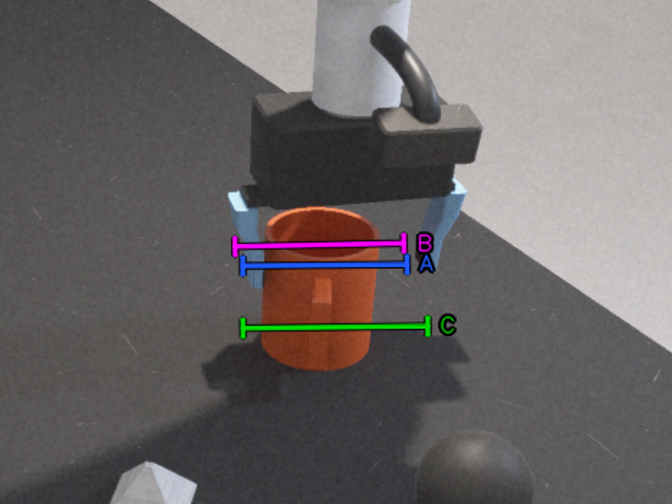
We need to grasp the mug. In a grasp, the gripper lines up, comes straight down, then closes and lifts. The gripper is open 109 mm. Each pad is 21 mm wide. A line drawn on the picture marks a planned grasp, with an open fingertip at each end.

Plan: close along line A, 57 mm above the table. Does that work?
Yes.
